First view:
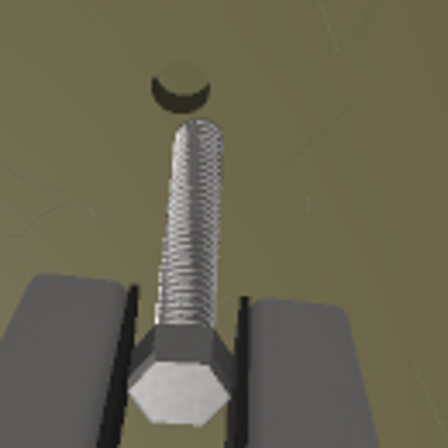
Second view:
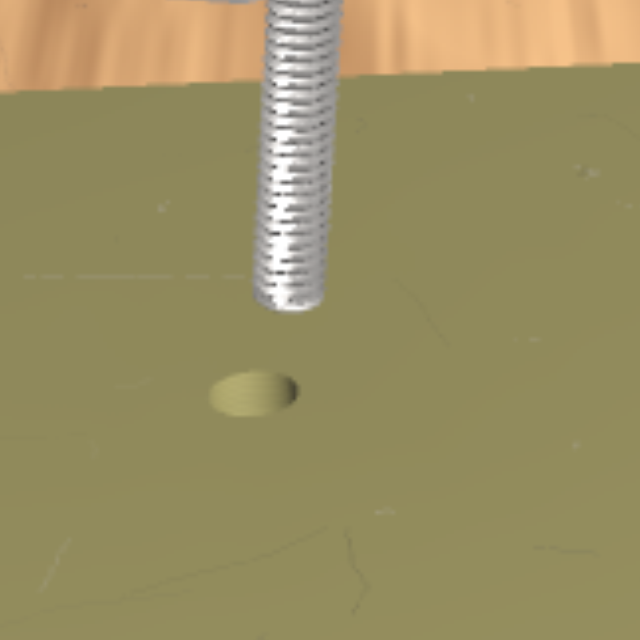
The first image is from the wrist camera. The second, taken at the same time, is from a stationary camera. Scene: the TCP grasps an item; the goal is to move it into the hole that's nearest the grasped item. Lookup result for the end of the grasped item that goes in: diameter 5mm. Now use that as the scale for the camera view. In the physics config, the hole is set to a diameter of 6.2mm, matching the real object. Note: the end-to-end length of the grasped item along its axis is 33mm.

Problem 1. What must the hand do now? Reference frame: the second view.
Swing the item's rear end 7 deg left and 4 deg to the far side, pivoting on its tip. Shift the item 2.9 mm left and 0.9 mm to the near side. Then guide it straight in.
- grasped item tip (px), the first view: [199, 136]
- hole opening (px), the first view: [180, 88]
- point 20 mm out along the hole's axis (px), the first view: [166, 187]
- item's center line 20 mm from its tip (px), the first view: [188, 275]
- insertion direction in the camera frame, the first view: [0.02, -0.41, 0.91]
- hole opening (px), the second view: [253, 393]
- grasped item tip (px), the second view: [287, 295]
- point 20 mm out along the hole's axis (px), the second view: [229, 128]
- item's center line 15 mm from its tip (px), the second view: [299, 99]
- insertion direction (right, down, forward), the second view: [0.10, 0.87, 0.48]
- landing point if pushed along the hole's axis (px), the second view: [295, 383]
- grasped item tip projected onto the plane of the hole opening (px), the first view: [202, 105]
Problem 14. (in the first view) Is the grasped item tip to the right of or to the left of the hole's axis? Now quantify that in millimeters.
2.5 mm right
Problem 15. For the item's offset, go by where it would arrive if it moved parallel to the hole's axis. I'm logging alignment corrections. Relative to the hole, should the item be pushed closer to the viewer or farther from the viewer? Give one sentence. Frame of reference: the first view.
It should be pushed closer to the viewer.
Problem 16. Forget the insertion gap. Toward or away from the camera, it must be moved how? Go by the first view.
Toward the camera
